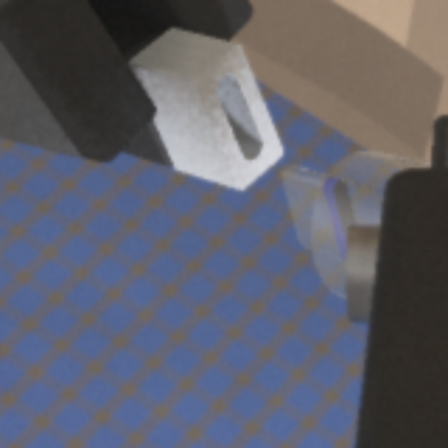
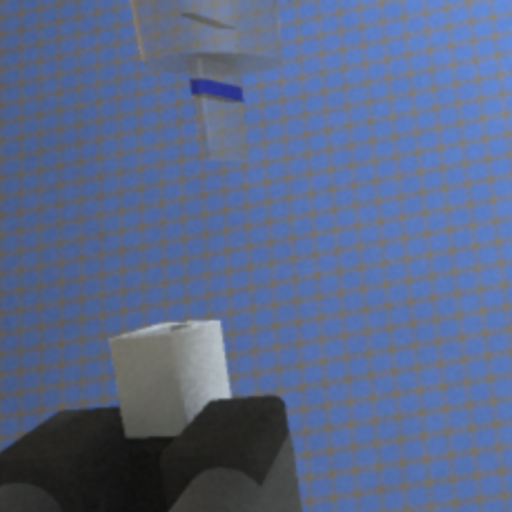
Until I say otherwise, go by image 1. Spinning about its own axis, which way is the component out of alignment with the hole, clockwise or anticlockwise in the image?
It's out clockwise.

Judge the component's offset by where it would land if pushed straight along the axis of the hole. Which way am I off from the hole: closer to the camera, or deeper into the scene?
Closer to the camera.

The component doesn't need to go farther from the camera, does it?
Yes, it does.

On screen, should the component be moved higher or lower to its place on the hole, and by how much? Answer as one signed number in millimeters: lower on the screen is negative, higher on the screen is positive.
+5 mm

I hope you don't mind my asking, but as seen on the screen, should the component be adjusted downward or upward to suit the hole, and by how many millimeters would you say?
Upward, 5 mm
